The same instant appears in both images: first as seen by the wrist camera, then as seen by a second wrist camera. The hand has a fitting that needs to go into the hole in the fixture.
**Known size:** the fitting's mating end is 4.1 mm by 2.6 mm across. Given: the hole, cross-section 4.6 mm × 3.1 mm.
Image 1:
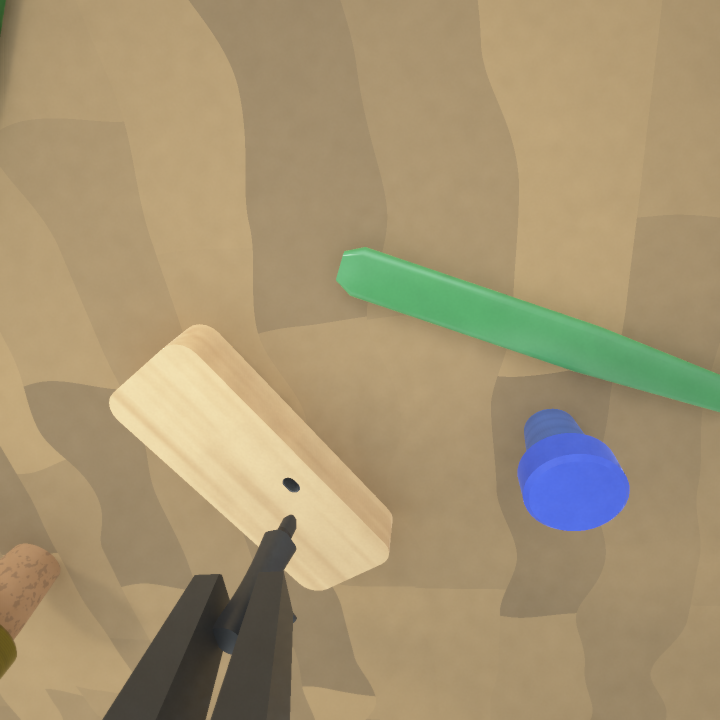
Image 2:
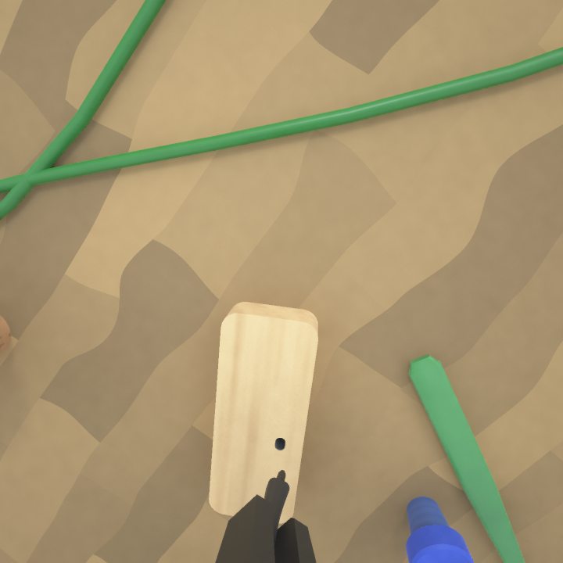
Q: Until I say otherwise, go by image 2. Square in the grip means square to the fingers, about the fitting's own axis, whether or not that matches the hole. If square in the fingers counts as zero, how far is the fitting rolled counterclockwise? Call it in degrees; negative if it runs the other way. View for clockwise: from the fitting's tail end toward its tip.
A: 23
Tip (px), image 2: (282,473)
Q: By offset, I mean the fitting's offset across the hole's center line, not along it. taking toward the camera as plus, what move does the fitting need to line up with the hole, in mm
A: +2.5 mm
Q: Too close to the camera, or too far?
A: Too far.
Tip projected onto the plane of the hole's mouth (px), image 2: (284,451)
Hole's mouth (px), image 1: (291,485)
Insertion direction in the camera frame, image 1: [0.14, -0.44, 0.89]
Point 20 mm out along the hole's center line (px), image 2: (273,490)
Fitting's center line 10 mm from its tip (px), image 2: (275,496)
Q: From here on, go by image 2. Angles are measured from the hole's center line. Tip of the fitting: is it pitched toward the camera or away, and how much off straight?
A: Away, 4°
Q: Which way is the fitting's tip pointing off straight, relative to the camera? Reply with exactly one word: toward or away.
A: away
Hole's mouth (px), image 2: (280,444)
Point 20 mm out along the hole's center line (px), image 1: (265,548)
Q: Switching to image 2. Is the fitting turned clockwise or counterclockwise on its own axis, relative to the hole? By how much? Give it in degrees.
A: 12 degrees clockwise
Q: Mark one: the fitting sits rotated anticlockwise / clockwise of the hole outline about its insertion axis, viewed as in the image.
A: clockwise
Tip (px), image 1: (292,518)
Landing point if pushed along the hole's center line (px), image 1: (303,488)
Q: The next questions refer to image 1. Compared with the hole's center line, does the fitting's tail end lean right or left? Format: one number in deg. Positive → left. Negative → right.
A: 6
